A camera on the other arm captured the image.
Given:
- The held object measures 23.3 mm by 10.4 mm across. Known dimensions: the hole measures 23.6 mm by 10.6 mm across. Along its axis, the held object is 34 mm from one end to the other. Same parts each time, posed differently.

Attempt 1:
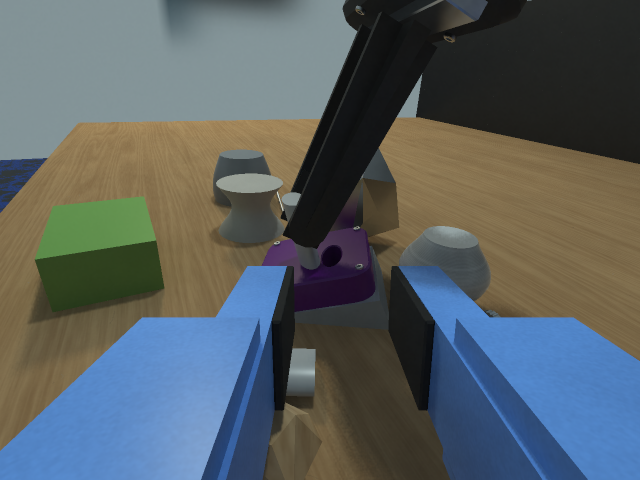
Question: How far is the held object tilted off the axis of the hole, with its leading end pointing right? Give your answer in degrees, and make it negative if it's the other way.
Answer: 0
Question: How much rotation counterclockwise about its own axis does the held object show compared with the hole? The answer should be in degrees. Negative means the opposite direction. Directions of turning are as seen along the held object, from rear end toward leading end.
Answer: 20
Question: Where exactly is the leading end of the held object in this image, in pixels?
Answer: [309, 259]
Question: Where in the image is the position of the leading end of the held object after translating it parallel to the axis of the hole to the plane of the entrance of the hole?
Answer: [310, 263]

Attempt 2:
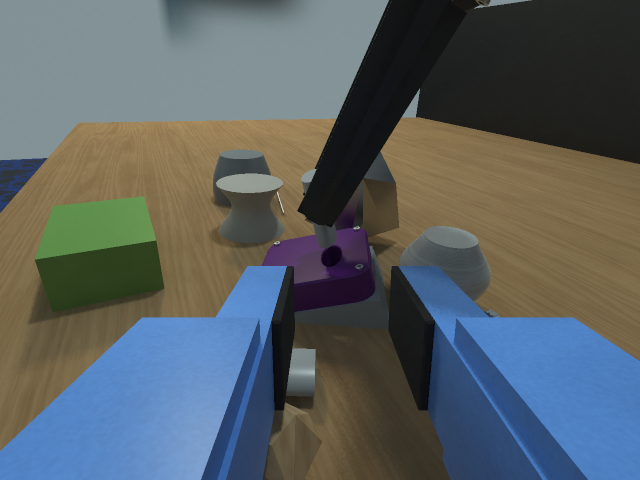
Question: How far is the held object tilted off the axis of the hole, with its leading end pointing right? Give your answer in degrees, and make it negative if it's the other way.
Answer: 0
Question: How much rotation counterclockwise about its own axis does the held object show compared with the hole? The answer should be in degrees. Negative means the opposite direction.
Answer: 0
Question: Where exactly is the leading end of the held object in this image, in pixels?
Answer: [327, 238]
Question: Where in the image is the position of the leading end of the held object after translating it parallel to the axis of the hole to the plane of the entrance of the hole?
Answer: [331, 255]

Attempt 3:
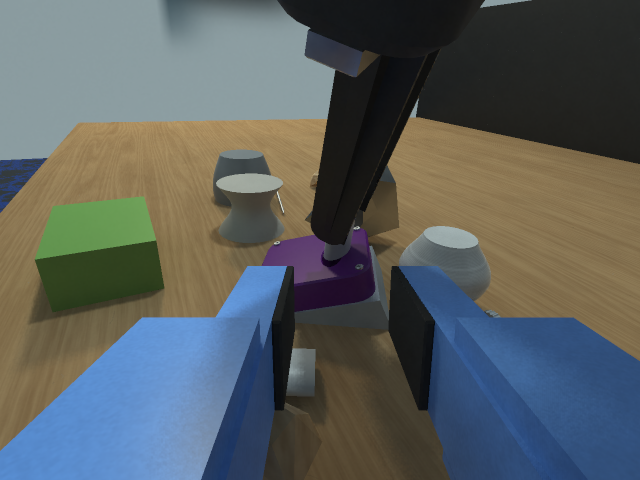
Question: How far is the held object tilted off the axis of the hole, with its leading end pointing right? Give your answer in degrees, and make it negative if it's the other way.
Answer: -19
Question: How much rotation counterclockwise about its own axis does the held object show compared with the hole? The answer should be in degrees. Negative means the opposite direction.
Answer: -27
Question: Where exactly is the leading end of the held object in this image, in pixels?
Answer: [337, 250]
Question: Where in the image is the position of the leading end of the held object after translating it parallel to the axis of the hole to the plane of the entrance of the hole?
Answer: [338, 254]

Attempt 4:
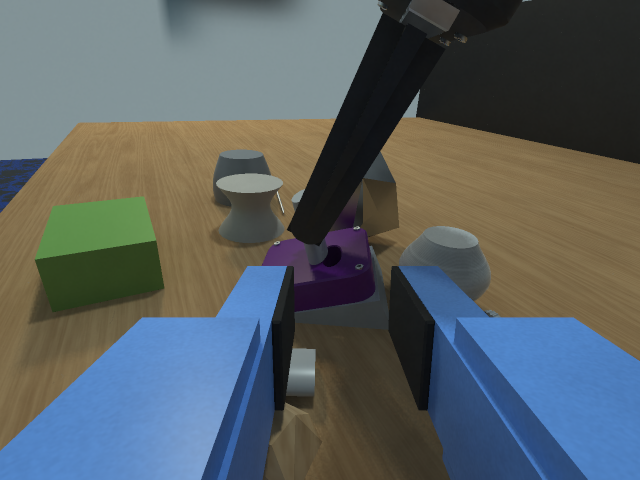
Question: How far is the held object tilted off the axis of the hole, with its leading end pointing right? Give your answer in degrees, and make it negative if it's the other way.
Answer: 0
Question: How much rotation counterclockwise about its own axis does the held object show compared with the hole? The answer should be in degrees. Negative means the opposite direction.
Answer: -4
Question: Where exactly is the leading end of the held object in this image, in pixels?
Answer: [318, 254]
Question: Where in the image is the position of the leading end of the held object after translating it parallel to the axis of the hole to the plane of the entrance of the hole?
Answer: [318, 255]

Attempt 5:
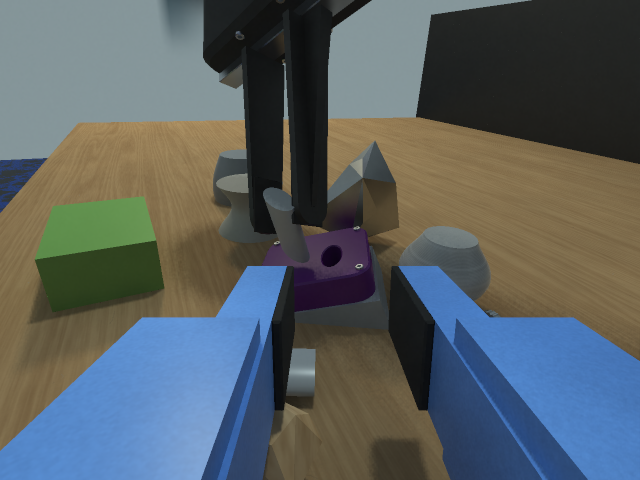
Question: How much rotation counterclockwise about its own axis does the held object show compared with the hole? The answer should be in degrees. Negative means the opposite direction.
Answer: 36
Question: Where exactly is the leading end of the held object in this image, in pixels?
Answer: [295, 250]
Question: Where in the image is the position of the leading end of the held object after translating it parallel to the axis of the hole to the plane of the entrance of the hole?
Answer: [299, 263]

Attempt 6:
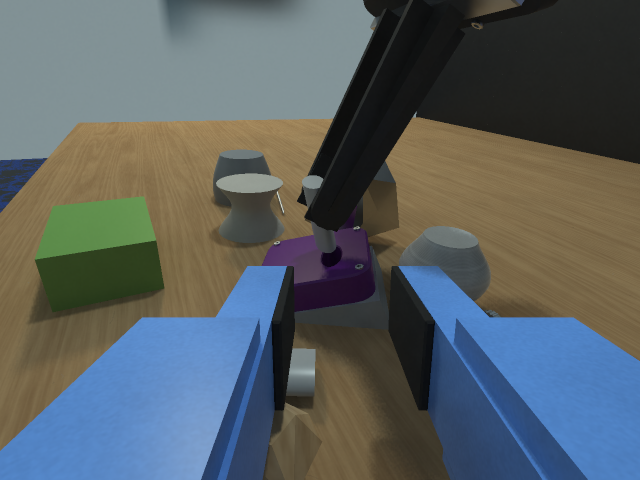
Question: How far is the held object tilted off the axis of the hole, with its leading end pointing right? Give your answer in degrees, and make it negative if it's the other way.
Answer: -2
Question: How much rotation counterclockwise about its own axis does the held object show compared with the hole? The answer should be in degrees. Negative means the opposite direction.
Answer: 15
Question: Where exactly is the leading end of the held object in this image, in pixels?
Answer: [325, 243]
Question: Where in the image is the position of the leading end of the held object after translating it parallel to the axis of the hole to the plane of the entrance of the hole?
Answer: [328, 255]

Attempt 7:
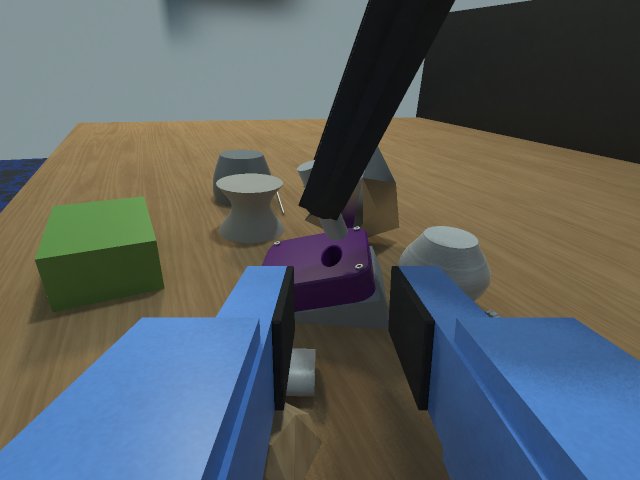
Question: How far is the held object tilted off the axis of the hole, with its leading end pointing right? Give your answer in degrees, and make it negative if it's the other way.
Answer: 9
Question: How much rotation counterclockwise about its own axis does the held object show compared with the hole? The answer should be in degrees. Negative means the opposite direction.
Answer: 17
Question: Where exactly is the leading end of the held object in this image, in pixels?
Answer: [336, 231]
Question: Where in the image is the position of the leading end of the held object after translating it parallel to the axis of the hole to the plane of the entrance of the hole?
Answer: [344, 265]

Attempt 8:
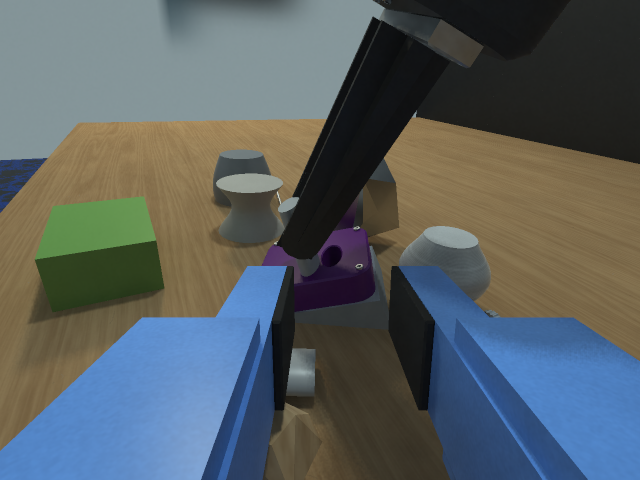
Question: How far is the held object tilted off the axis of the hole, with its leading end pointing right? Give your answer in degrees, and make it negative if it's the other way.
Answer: 3
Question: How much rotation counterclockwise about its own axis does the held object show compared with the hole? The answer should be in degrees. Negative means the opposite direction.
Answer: 0
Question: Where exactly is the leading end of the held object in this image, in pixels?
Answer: [310, 265]
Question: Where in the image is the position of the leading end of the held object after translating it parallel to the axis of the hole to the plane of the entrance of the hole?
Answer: [310, 266]
